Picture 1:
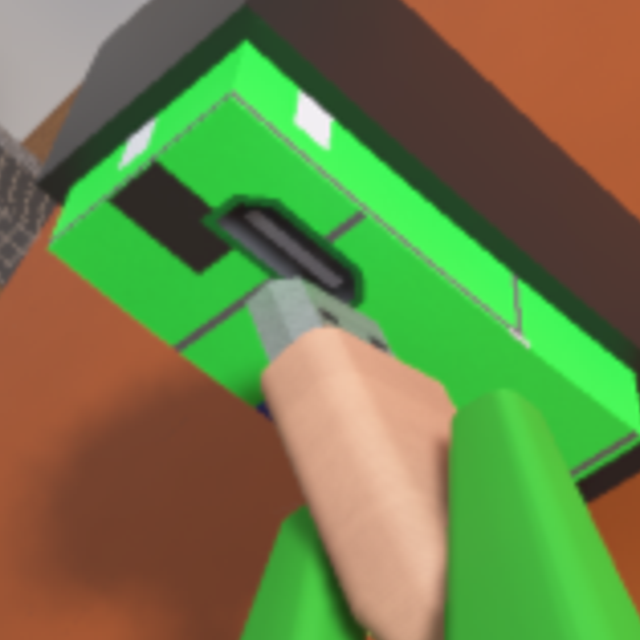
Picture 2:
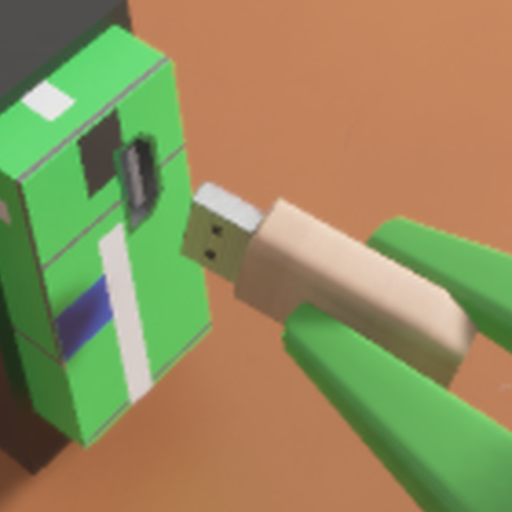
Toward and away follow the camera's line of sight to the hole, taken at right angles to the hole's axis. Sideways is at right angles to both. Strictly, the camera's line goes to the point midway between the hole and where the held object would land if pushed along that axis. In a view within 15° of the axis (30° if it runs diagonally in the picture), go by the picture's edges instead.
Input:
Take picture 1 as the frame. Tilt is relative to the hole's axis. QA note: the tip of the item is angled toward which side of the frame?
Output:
Left

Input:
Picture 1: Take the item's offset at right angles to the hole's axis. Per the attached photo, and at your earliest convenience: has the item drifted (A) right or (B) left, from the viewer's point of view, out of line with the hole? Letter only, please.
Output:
A

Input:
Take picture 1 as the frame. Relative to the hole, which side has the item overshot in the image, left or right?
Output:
Right

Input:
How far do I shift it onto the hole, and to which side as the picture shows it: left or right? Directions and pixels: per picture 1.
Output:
3.0 mm to the left
